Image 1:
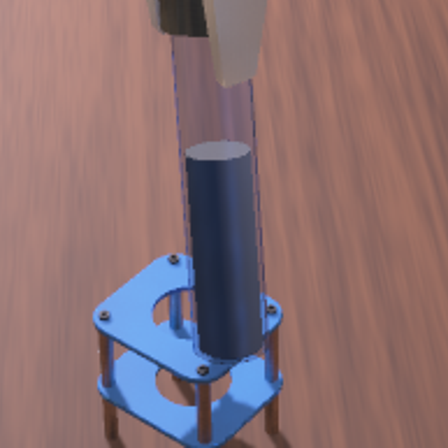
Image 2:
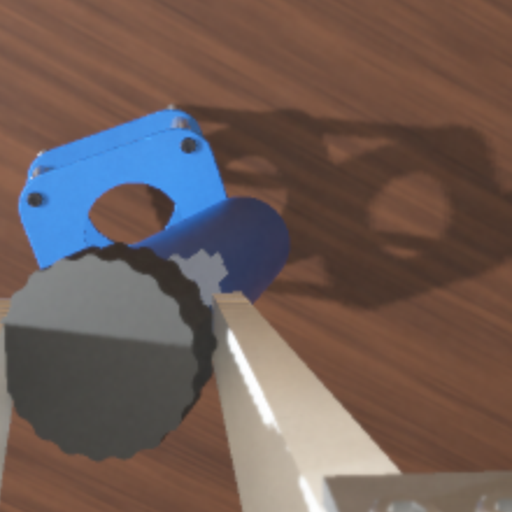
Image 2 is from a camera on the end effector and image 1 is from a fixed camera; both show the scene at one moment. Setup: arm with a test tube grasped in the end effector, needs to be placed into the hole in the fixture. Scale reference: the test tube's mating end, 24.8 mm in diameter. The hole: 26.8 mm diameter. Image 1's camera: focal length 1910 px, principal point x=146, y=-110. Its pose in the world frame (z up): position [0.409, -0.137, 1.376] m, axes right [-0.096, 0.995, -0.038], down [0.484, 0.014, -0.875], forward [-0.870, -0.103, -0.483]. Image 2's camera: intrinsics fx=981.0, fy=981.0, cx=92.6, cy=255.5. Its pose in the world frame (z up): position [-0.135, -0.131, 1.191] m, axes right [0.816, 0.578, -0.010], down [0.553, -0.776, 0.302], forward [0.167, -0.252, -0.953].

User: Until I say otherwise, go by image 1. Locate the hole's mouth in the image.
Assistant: x=190, y=312
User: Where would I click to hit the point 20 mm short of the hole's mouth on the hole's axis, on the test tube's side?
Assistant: x=189, y=266
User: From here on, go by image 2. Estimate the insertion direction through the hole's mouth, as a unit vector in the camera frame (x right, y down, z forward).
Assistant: [0.01, -0.30, 0.95]
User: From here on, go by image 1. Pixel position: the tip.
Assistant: x=231, y=350
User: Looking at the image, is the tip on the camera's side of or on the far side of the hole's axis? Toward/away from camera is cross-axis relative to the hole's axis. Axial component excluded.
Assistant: camera's side
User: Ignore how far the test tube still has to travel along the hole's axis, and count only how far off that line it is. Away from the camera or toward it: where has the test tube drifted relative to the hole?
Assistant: Toward it
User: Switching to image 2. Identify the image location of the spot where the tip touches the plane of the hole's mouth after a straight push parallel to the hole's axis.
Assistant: x=239, y=236
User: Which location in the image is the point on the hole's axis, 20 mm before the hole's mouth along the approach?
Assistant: x=136, y=253
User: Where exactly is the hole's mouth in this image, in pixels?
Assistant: x=133, y=230
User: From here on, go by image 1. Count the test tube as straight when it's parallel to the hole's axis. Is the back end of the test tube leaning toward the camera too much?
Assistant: No
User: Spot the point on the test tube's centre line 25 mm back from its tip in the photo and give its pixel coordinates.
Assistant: x=226, y=276
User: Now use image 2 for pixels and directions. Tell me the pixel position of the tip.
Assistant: x=242, y=242
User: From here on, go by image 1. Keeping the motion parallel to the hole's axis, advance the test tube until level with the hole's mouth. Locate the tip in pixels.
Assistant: x=231, y=363
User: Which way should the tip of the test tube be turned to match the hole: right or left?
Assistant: Left
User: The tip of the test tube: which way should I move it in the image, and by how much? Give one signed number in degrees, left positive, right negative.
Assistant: 2°
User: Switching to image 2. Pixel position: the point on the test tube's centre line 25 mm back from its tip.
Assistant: x=224, y=257
